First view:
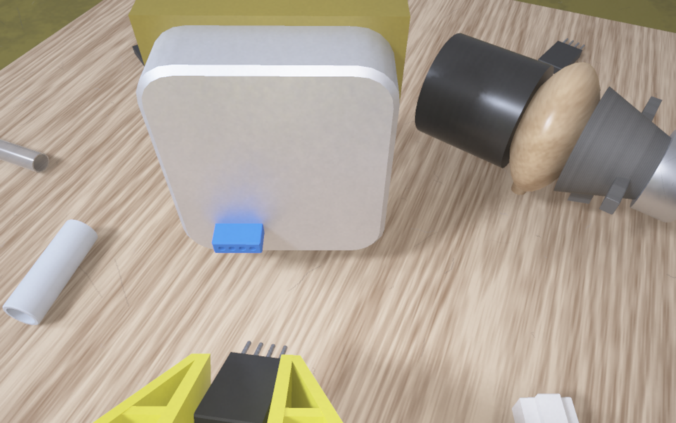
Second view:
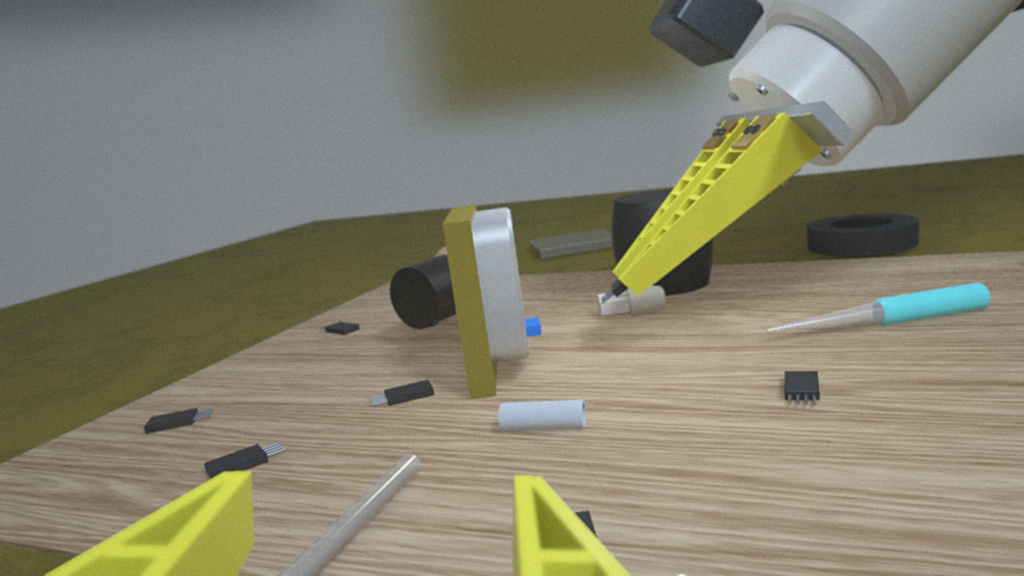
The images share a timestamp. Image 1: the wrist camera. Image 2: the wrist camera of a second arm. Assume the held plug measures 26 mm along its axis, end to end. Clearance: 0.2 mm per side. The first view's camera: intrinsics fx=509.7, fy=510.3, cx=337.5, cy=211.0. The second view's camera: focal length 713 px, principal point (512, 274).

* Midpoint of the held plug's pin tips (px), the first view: (267, 345)
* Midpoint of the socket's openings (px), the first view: (237, 248)
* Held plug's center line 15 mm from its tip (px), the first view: (246, 388)
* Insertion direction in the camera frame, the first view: [0.00, -0.77, 0.64]
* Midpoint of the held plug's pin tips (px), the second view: (601, 300)
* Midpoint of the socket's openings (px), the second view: (540, 325)
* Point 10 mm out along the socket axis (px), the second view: (564, 322)
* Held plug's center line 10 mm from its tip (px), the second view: (620, 286)
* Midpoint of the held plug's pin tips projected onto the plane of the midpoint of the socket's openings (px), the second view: (537, 309)
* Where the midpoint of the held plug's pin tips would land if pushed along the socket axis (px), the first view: (277, 238)
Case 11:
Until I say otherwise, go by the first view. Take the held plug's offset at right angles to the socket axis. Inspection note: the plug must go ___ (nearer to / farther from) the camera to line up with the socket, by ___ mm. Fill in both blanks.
Farther from, 6.2 mm
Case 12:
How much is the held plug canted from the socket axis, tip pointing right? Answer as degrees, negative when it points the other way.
13
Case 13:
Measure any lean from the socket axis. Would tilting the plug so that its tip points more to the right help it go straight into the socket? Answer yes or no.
no
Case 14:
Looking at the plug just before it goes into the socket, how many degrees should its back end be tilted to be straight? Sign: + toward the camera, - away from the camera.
-33°
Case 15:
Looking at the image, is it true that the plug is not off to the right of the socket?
No
